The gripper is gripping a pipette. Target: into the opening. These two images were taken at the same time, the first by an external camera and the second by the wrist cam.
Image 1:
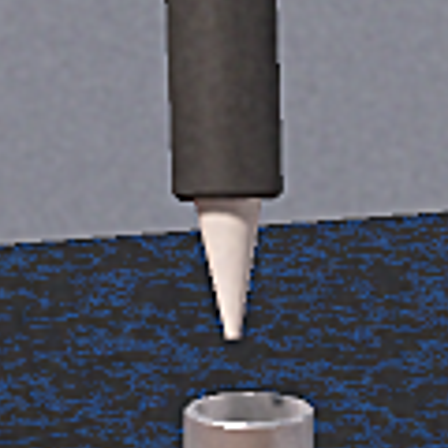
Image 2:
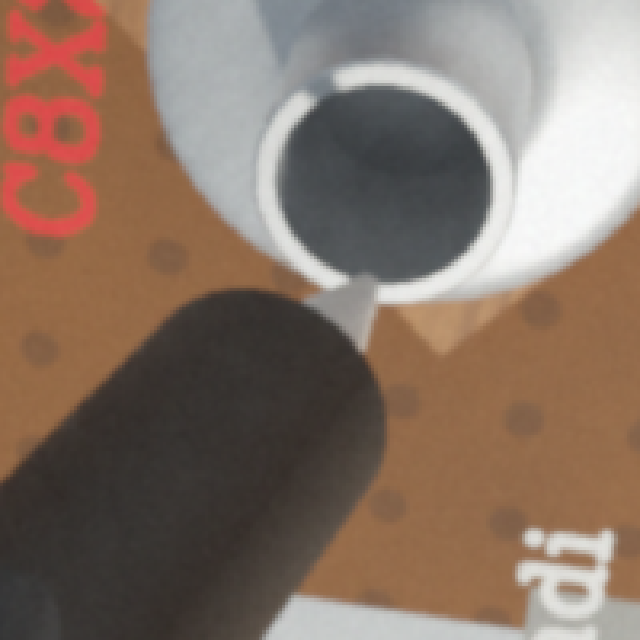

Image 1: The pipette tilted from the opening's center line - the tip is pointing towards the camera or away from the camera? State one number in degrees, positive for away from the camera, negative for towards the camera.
-12.1
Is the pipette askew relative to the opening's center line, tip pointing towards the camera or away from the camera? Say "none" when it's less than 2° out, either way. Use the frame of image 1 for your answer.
Towards
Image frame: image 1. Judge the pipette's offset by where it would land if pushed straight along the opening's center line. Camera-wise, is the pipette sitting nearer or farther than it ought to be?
nearer
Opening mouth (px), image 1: (249, 408)
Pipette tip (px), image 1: (233, 337)
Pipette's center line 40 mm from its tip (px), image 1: (223, 71)
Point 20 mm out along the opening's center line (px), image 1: (249, 281)
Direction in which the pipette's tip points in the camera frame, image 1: [0.03, 0.99, 0.14]
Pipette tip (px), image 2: (366, 287)
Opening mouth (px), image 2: (383, 186)
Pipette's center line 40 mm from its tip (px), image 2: (150, 541)
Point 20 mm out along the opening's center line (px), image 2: (353, 306)
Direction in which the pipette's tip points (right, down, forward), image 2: [0.34, -0.36, 0.87]
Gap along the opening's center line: 11.5 mm
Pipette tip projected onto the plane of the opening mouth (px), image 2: (382, 220)
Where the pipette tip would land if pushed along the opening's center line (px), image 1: (233, 410)
